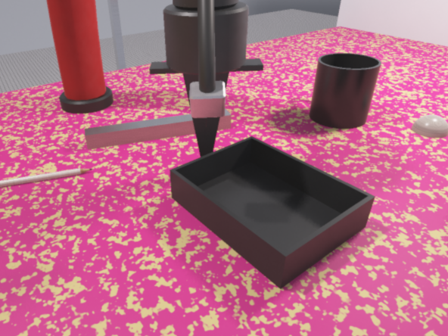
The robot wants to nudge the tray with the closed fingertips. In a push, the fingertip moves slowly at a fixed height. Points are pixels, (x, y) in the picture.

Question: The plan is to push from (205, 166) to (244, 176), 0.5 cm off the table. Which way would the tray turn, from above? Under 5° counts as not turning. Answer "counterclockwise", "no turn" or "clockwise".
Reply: clockwise
